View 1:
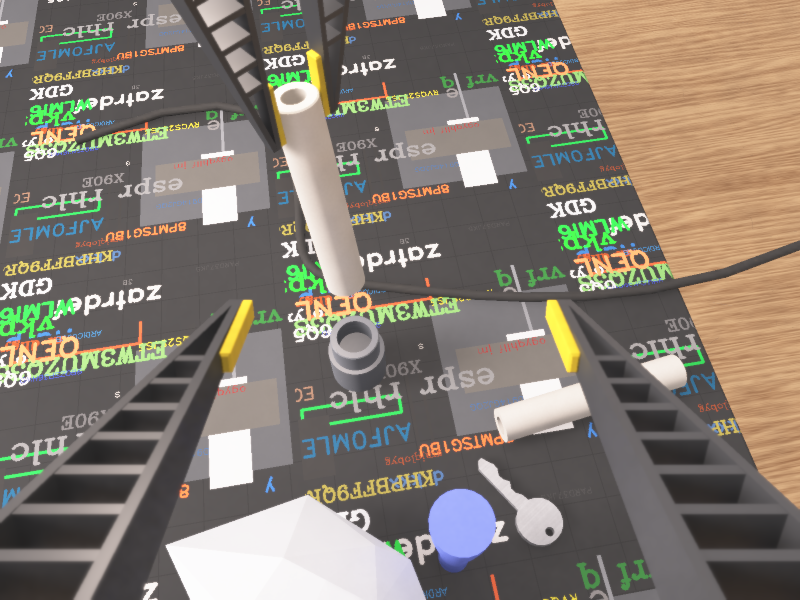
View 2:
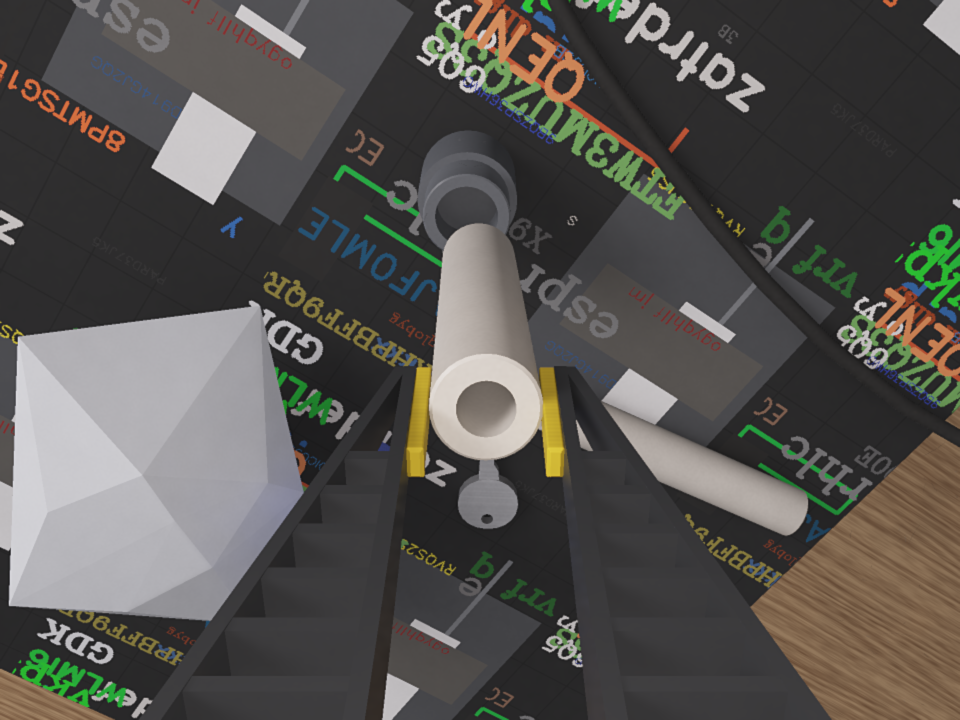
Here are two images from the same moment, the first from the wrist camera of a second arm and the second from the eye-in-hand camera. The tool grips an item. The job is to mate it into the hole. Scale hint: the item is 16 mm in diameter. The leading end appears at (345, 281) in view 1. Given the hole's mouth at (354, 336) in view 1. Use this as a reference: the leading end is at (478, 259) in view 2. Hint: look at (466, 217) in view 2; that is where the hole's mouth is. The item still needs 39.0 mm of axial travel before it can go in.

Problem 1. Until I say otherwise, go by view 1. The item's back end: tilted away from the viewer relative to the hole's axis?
Yes
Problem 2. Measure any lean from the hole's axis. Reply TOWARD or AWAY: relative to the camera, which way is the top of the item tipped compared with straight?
AWAY
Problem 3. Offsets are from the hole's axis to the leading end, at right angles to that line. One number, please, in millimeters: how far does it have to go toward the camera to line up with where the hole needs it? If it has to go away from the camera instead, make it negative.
+5.5 mm
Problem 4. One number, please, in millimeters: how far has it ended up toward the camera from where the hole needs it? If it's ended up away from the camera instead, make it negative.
-5.5 mm
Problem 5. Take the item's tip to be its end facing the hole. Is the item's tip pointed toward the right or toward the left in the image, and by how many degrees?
Toward the right, 4°
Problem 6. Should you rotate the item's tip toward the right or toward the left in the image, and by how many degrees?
Toward the left, 4°
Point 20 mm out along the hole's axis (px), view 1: (350, 315)
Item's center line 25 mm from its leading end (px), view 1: (334, 240)
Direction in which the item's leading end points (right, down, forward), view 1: [0.12, 0.61, 0.79]
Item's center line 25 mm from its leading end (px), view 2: (480, 288)
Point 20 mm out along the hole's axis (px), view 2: (465, 245)
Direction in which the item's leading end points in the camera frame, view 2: [-0.02, -0.33, 0.94]
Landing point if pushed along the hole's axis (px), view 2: (479, 200)
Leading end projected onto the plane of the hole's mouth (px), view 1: (353, 326)
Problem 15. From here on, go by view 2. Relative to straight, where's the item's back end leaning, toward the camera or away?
It's leaning toward the camera.
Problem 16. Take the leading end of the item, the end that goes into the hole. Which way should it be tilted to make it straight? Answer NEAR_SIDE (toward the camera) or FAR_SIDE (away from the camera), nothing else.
NEAR_SIDE
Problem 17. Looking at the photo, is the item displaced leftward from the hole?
No
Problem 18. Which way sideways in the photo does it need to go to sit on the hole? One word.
left
